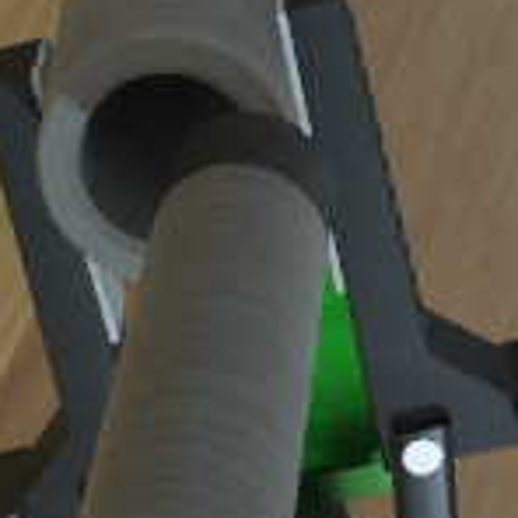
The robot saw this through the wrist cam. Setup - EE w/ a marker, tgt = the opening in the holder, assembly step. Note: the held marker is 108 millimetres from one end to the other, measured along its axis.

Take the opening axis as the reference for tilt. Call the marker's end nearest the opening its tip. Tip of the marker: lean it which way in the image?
Left
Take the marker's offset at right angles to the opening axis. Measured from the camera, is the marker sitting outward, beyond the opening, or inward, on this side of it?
Inward
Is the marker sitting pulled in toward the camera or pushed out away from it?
Pulled in toward the camera, 1 mm.
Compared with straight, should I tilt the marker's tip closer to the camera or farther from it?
Farther from the camera.
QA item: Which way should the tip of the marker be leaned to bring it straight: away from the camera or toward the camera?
The tip should be leaned 5.0° away from the camera.
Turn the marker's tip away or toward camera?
away
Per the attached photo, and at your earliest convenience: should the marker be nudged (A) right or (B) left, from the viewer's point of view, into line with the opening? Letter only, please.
B
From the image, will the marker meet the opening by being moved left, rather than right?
Yes
